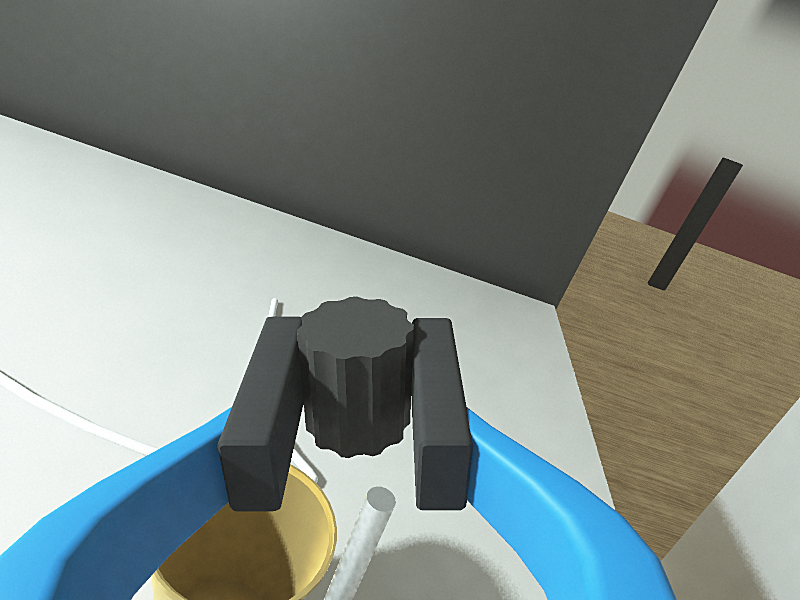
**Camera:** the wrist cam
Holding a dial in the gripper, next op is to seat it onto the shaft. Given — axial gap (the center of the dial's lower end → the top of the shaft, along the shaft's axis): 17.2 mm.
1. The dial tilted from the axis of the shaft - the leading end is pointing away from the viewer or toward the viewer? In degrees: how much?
Away, 5°
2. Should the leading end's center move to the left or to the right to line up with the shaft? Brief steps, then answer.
Leading end at (358, 419), shaft at (381, 498)
Gap along the axis ≈ 17.2 mm
Pushed straight on, it lands at (337, 478)
Its miss has a component of 48.8 px to the left
Scale that way ≈ 4.67 px/mm
Offset = 48.8 / 4.67 = 10.4 mm
=> Right
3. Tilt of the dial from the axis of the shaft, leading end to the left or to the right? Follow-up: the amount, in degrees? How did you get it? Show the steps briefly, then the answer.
Leading end at (358, 419)
20 mm back along its center line: (356, 336)
If it were straight, that would be at (387, 339)
The difference has a component of 29.8 px to the left
At about 5.45 px/mm, that's 29.8 / 5.45 = 5.5 mm
Its tail end leans asin(5.5 / 20) = 16° that way, so its leading end points to the right
=> Right, 16°
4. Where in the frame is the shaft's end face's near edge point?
(377, 510)
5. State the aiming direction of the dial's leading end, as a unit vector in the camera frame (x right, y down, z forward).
[-0.03, 0.87, 0.50]
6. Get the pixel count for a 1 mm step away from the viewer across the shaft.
3.6
